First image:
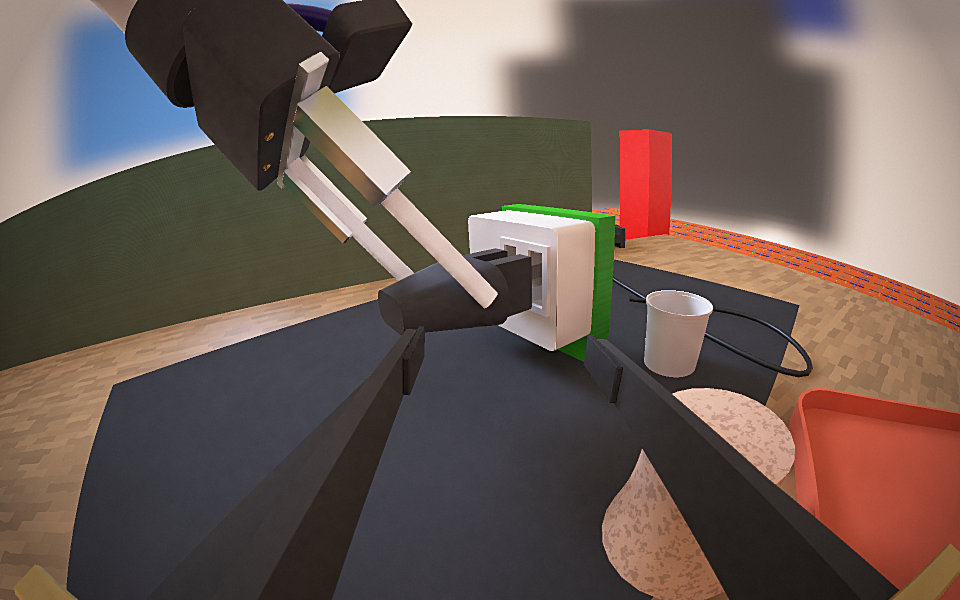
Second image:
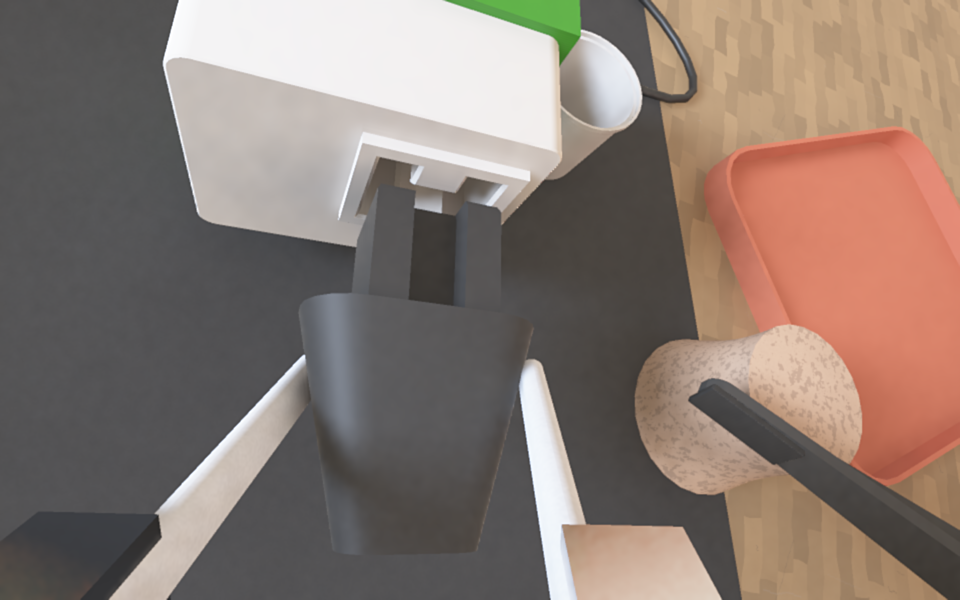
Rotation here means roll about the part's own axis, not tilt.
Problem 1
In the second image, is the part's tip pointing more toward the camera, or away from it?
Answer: away
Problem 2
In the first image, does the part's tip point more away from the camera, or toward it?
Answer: away
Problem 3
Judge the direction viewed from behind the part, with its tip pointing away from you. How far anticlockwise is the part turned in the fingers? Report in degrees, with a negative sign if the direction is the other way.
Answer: -21
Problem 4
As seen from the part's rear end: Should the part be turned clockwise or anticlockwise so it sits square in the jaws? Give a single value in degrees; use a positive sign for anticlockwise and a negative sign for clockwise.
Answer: 21
